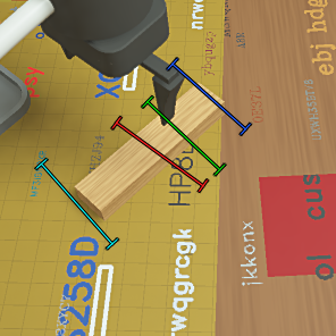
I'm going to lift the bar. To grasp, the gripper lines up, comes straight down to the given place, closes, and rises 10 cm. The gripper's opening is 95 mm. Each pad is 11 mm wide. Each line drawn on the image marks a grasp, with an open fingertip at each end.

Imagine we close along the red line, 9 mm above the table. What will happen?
It's held firmly, and lifts cleanly.
